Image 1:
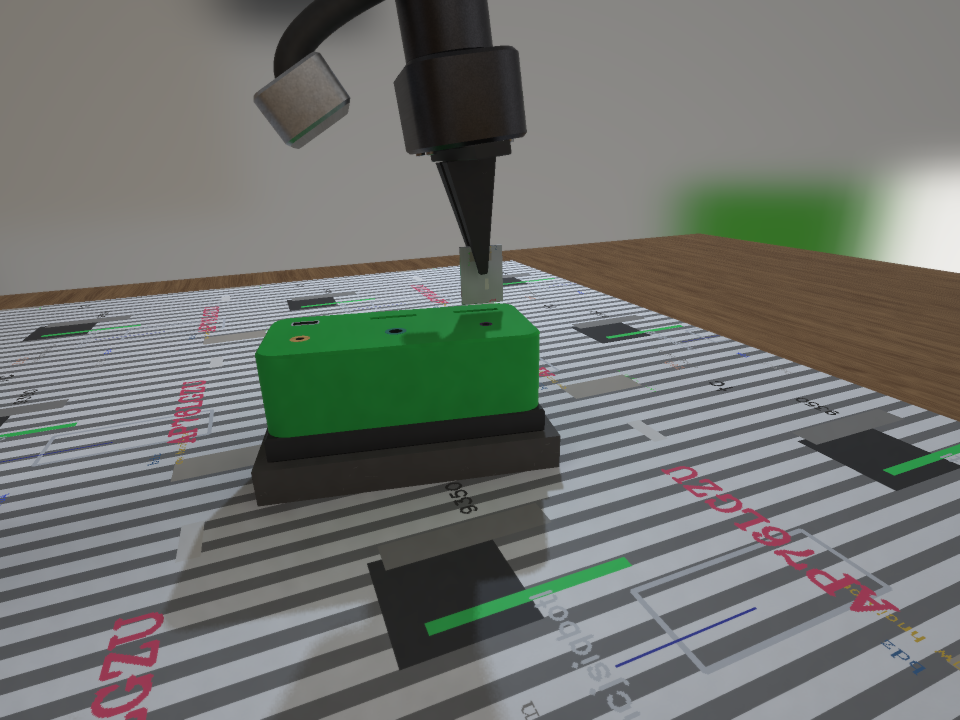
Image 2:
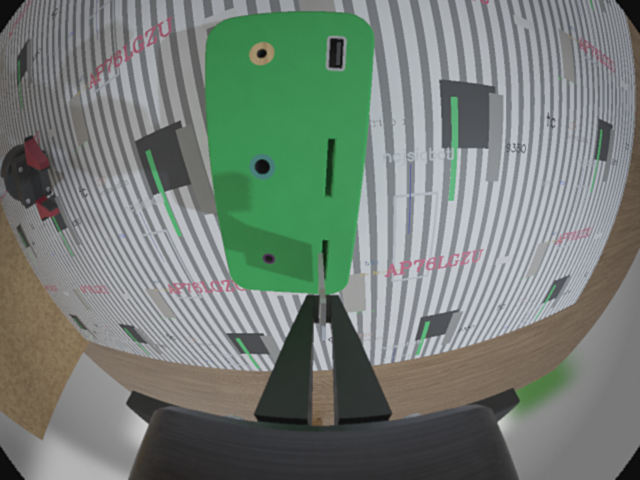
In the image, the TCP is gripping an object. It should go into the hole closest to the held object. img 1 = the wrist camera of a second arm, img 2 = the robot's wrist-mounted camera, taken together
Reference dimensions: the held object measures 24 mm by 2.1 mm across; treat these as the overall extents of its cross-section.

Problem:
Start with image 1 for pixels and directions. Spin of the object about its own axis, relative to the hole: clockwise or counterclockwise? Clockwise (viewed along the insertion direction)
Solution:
counterclockwise

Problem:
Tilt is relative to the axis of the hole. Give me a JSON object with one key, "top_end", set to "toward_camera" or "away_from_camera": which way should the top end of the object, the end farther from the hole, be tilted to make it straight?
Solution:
{"top_end": "toward_camera"}

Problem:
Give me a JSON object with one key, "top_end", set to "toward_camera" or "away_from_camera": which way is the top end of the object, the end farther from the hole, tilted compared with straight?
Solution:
{"top_end": "away_from_camera"}

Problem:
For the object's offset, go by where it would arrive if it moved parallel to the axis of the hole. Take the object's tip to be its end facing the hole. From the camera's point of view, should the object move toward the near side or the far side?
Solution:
Toward the far side.

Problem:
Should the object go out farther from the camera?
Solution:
Yes

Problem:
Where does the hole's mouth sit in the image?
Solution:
(475, 310)

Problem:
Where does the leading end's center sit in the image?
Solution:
(482, 302)

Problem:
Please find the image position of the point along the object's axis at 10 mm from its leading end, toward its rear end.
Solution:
(481, 285)

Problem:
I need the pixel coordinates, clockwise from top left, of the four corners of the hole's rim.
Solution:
(454, 311), (496, 308), (497, 309), (454, 312)

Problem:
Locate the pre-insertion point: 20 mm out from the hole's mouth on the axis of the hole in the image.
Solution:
(474, 276)

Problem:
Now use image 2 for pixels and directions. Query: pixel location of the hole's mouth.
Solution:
(323, 261)

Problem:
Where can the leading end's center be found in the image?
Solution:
(320, 272)

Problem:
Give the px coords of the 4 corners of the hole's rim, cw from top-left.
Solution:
(322, 240), (328, 240), (325, 279), (320, 279)

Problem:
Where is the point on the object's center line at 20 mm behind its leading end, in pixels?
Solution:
(322, 302)

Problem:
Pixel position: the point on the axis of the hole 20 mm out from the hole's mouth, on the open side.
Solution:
(324, 289)

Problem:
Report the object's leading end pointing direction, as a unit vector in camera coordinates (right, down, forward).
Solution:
[-0.04, -0.53, 0.85]

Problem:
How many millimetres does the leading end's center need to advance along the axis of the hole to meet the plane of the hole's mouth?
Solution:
5 mm

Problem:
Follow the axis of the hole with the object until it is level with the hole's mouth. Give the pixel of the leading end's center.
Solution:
(320, 266)

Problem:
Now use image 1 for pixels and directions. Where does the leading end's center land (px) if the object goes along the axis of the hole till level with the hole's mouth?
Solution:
(482, 310)

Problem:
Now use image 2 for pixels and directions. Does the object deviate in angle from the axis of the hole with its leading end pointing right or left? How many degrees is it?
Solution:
left, 3°
